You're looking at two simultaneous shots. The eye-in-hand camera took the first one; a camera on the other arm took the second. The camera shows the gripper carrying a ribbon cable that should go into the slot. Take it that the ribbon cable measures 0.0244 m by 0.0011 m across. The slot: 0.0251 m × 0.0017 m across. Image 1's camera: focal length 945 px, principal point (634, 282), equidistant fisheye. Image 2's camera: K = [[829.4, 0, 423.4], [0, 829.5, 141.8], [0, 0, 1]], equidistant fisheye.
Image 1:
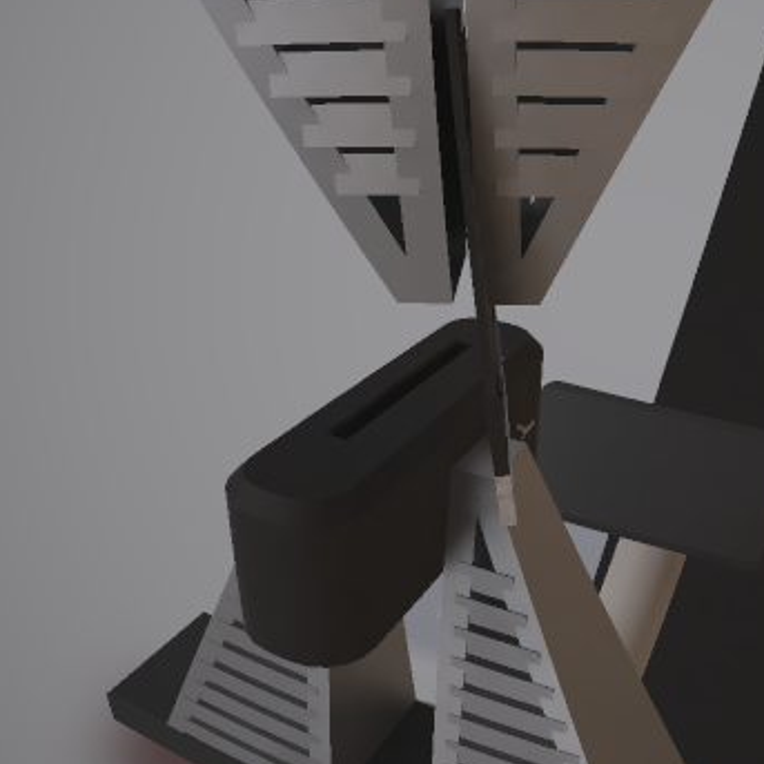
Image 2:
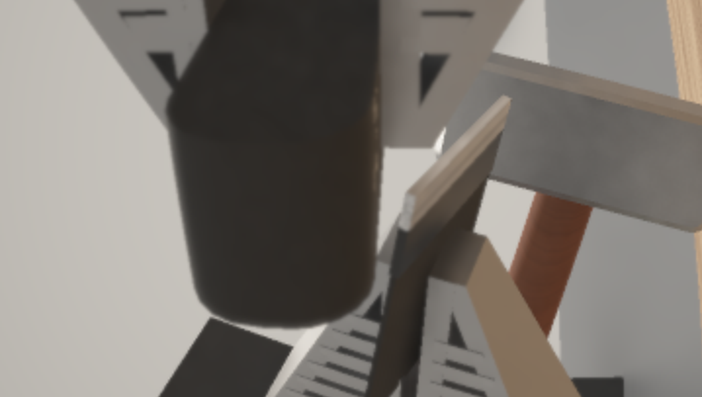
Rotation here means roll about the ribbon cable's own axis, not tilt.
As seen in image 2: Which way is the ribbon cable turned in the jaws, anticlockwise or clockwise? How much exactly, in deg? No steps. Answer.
clockwise, 7°

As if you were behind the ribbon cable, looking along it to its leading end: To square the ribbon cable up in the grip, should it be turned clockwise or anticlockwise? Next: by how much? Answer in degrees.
clockwise, 7°

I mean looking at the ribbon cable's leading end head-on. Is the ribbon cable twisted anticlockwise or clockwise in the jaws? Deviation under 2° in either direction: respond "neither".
clockwise
